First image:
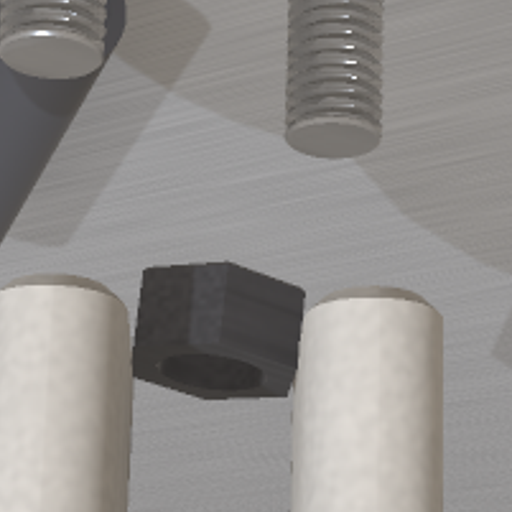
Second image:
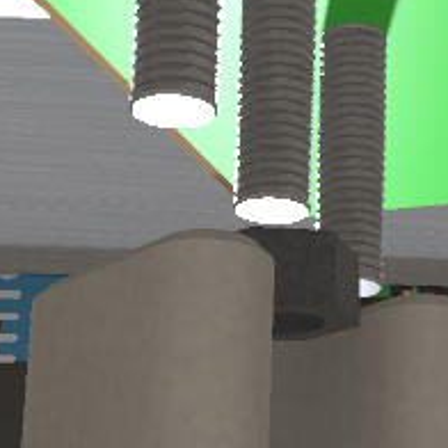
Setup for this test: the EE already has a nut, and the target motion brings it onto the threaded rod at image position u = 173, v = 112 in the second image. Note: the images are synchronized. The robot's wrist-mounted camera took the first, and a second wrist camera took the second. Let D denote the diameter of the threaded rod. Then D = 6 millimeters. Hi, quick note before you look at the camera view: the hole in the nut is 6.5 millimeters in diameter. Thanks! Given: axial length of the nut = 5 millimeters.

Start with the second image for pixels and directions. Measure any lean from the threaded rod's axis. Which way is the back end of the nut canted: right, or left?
It's canted right.

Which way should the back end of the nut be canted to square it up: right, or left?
It should be canted left.

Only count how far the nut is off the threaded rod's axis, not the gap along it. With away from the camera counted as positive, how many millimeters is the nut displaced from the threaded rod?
1.1 mm

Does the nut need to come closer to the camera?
Yes.

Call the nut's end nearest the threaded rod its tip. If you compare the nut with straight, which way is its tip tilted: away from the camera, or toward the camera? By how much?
Toward the camera, 4 degrees

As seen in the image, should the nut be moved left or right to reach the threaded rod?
Left

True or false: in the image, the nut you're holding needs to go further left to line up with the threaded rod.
True
